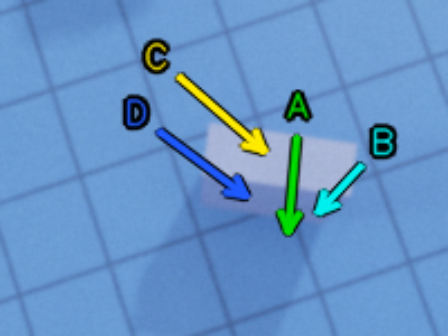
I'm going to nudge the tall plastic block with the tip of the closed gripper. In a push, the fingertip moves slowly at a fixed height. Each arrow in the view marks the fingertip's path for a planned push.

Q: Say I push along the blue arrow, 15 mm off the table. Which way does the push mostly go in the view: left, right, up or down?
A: right

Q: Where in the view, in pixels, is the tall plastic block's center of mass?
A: (271, 177)

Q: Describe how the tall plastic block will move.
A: It slides, and turns counterclockwise by about 15° (seen from above).
